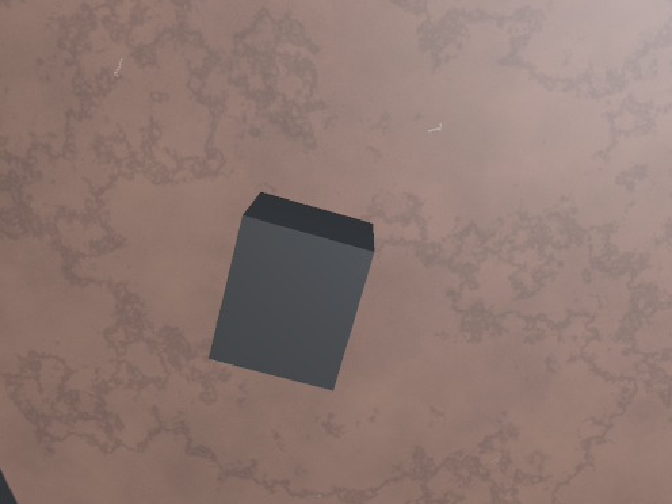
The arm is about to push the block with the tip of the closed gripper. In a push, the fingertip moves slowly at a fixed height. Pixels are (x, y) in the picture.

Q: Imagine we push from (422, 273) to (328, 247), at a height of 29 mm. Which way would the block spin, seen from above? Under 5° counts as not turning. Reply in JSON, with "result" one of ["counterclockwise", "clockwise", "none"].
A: {"result": "counterclockwise"}
